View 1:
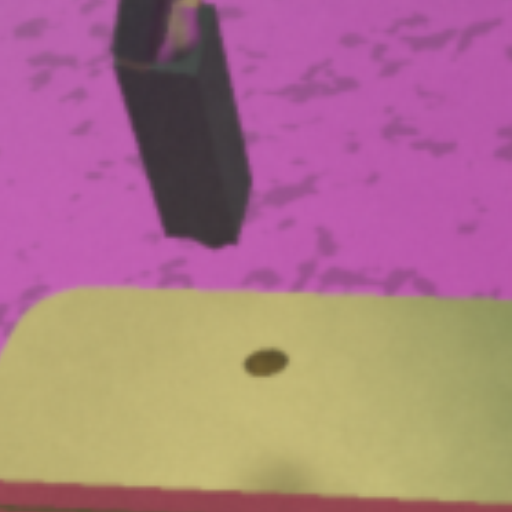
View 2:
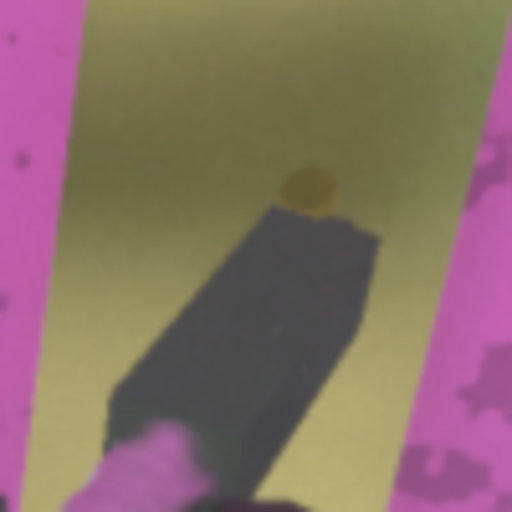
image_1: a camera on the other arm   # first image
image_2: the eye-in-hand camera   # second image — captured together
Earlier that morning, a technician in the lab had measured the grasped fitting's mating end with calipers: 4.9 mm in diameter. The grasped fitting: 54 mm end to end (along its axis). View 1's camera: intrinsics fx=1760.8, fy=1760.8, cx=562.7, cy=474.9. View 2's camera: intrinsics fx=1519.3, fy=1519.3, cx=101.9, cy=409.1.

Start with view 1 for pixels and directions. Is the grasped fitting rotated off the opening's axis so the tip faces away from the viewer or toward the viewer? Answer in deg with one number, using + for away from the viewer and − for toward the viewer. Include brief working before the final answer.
If it were straight, the grasped fitting would be seen about 56° from end-on
It's seen about 34° from end-on
Its back end leans 56 - 34 = 22° toward the viewer, so its tip points away from the viewer
Answer: +22
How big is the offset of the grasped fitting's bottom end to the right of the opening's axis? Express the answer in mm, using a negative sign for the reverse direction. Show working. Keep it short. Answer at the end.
Tip at x=216, y=234, opening at x=266, y=362
Gap along the axis ≈ 19.1 mm
Pushed straight in, it lands at x=246, y=360
Its miss has a component of 19.1 px to the left
Scale that way ≈ 8.21 px/mm
Offset = 19.1 / 8.21 = 2.3 mm
Answer: -2.3
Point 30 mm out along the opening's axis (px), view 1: x=219, y=155
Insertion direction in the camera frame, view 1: [0.06, 0.73, 0.68]
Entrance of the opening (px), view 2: x=309, y=195
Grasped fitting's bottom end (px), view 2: x=336, y=241
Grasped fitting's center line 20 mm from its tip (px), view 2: x=252, y=355
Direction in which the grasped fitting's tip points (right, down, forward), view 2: [0.41, -0.48, 0.77]
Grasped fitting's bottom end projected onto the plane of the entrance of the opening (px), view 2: x=317, y=169
